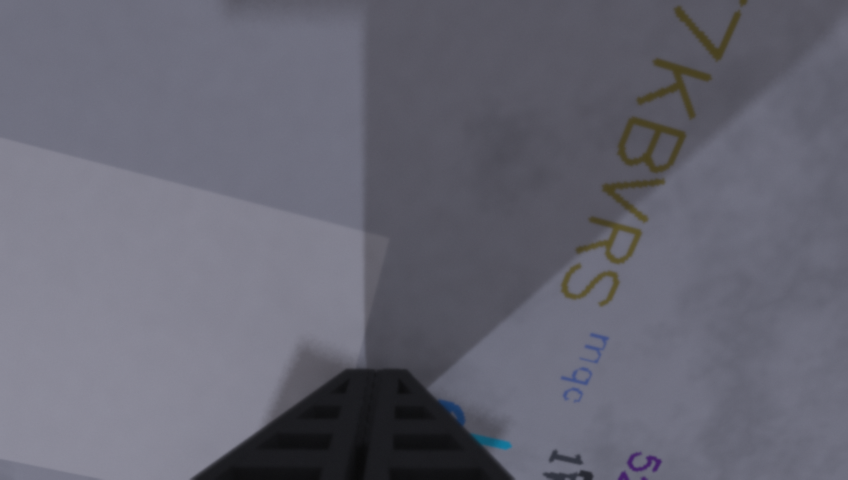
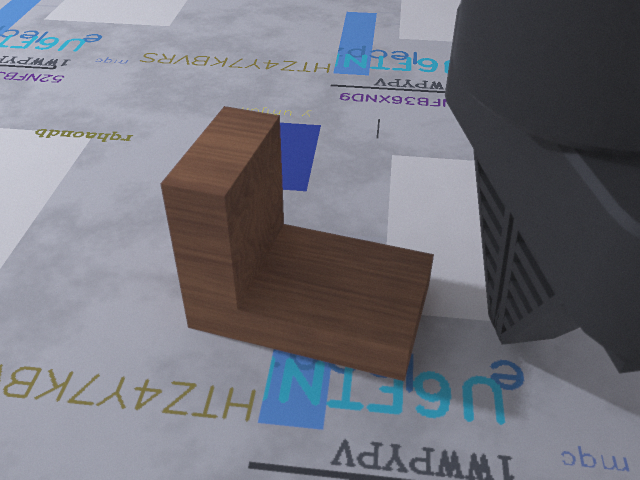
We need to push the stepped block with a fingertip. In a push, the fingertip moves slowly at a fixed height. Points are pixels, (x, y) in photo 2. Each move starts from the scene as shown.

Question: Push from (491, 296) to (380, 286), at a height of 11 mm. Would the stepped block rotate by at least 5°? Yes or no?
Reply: No

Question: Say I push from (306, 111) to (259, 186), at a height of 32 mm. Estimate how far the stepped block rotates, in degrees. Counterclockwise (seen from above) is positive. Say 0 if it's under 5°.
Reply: 27

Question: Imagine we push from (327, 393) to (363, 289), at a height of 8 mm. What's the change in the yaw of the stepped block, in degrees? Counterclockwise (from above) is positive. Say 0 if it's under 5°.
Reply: 46

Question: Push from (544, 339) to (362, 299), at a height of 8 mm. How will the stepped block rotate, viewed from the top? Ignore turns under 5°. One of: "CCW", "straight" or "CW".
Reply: straight

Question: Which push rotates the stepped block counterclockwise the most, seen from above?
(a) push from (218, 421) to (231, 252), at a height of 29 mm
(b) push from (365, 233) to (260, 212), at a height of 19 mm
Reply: (b)
